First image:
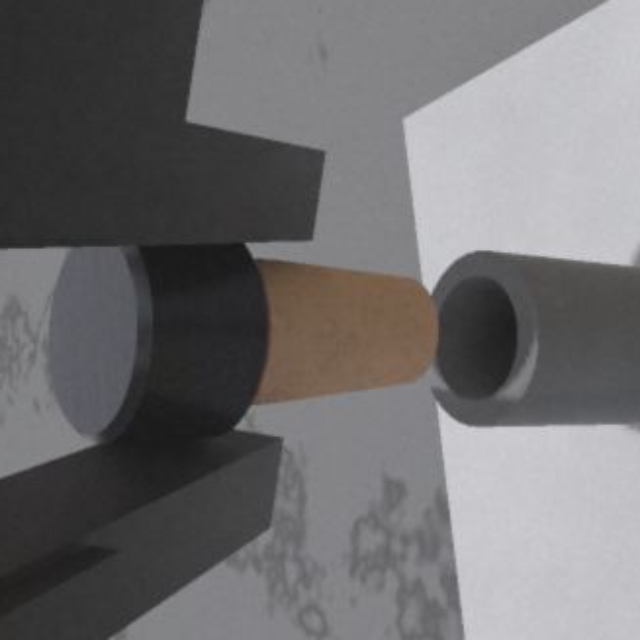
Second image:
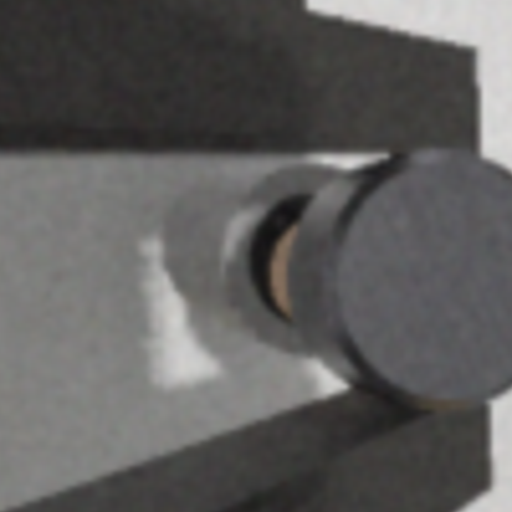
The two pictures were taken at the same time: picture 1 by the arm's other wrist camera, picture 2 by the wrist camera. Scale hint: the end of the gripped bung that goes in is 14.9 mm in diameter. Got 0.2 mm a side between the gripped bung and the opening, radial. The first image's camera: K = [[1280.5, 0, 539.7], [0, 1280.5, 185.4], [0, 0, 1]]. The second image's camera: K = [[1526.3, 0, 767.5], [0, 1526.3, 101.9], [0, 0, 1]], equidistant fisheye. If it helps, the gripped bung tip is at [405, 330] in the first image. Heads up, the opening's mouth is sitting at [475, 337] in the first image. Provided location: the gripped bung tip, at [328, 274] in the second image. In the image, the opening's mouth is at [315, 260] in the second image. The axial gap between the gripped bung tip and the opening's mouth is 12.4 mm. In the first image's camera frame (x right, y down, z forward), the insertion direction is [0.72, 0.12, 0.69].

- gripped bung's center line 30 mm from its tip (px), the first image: [159, 331]
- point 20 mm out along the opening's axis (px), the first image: [338, 331]
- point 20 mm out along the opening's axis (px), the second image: [368, 270]
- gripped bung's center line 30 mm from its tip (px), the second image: [423, 279]
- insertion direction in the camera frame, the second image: [-0.53, 0.05, 0.85]
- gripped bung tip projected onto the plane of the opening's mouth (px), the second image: [298, 267]
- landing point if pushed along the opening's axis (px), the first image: [486, 334]
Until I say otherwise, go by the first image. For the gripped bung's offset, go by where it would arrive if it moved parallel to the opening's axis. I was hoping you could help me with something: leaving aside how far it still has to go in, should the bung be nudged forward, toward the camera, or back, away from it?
back
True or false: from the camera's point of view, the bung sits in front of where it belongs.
True
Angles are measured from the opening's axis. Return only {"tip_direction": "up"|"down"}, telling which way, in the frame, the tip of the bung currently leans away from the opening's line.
{"tip_direction": "up"}
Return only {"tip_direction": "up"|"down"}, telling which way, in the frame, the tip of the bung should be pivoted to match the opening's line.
{"tip_direction": "down"}
